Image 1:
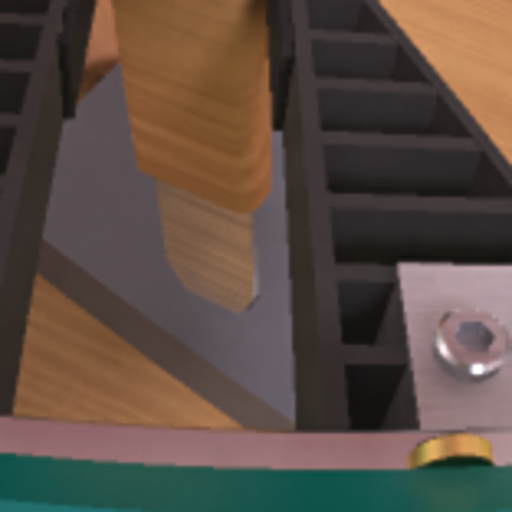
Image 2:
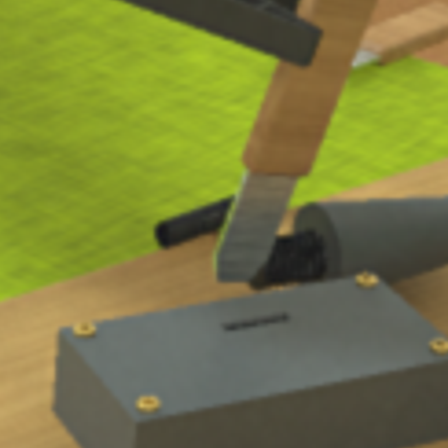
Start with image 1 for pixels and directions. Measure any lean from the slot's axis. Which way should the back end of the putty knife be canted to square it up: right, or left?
It should be canted right.

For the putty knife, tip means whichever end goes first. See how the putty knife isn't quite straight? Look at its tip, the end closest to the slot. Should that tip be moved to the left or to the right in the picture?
Left

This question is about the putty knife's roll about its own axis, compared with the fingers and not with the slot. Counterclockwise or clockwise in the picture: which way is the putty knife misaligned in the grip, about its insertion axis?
clockwise

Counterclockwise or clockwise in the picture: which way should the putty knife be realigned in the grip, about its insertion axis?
counterclockwise

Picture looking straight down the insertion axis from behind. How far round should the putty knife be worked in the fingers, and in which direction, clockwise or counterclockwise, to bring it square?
29.6° counterclockwise

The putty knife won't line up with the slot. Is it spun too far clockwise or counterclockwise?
It's spun 4.9° too far counterclockwise.

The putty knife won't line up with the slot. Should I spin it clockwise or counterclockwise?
Spin it 4.9° clockwise.

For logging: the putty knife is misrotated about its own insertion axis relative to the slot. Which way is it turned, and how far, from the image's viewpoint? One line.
counterclockwise 4.9 degrees

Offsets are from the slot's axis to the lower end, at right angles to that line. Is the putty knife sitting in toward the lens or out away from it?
in

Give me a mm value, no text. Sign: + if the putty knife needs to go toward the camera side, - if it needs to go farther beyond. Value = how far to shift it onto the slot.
-9.5

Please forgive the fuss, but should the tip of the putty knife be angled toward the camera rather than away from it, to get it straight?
No
